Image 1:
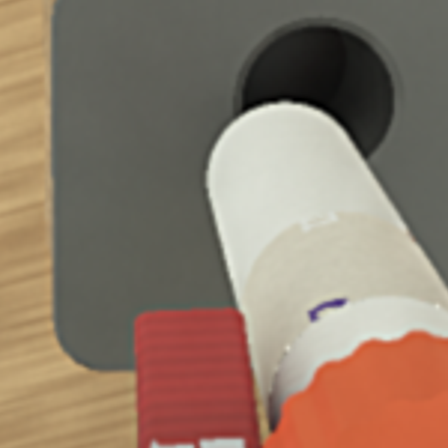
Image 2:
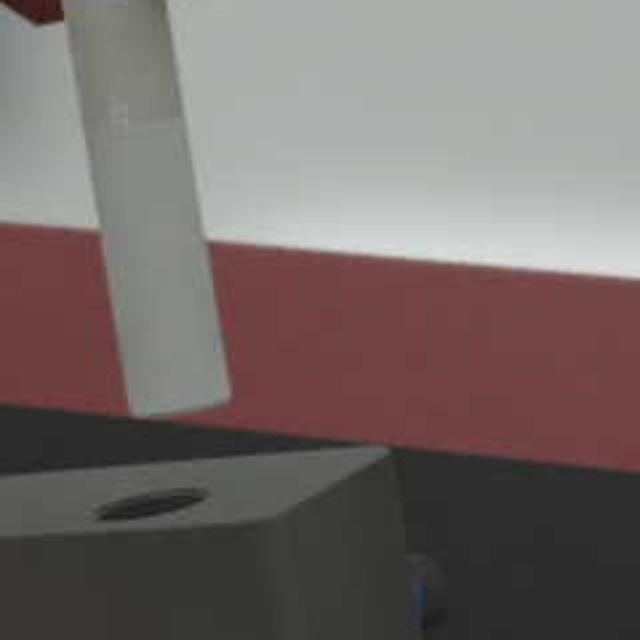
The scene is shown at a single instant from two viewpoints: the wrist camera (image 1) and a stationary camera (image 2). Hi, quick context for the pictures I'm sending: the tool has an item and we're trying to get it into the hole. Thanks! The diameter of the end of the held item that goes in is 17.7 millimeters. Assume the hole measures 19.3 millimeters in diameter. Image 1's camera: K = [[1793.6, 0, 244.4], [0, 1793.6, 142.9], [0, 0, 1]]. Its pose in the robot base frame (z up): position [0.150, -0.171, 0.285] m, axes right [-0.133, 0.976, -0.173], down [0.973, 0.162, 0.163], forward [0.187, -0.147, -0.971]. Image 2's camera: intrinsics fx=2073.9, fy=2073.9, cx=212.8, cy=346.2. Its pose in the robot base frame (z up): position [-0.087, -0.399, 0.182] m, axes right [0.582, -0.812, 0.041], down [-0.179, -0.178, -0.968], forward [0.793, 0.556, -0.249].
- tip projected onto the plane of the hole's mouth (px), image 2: (197, 492)
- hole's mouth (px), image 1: (319, 103)
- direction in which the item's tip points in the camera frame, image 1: [-0.08, -0.22, 0.97]
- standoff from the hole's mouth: 14.8 mm
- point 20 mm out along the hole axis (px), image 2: (127, 392)
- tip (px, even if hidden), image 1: (282, 176)
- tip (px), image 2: (181, 410)

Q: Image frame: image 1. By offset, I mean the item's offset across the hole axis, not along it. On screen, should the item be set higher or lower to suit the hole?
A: higher

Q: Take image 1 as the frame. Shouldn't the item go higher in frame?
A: Yes
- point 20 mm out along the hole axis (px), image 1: (341, 129)

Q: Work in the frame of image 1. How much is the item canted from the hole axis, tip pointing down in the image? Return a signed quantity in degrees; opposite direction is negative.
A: -3
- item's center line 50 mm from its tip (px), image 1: (340, 308)
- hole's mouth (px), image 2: (149, 504)
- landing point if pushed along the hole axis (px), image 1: (270, 154)
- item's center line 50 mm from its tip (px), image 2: (134, 123)

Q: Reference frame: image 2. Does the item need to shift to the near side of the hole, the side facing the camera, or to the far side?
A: near
